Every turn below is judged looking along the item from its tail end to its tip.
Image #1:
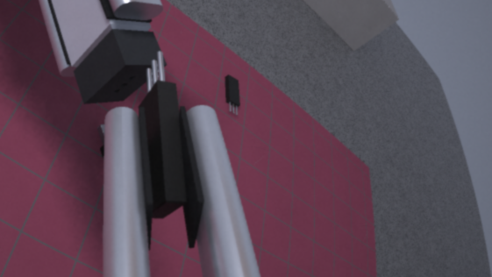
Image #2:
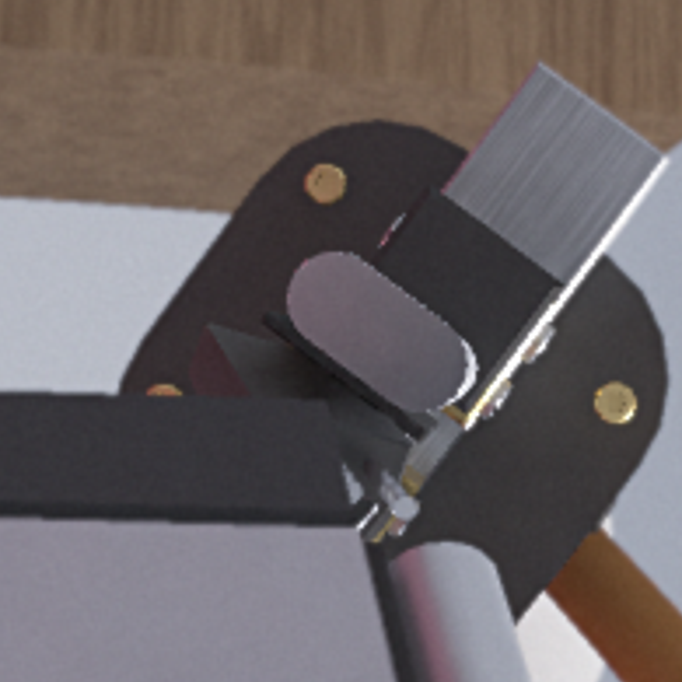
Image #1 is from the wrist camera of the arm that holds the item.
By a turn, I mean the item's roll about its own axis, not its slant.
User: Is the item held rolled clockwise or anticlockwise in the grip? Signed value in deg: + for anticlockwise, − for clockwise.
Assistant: -18
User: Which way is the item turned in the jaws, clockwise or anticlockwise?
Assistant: Clockwise
